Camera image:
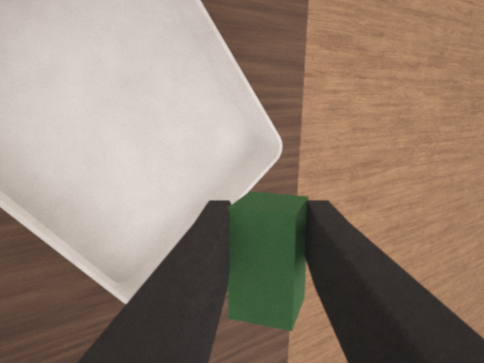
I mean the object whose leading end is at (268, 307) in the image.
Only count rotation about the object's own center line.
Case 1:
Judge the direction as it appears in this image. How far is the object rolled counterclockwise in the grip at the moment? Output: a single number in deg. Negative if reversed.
-18
